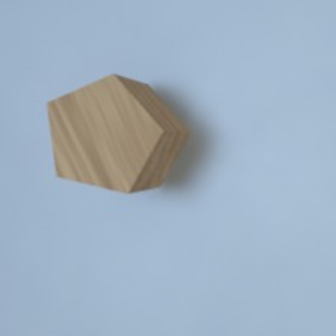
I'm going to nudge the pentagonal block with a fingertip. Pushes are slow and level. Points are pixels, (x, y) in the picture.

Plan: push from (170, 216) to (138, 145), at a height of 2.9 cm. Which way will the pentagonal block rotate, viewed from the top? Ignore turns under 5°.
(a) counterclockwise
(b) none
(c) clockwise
a
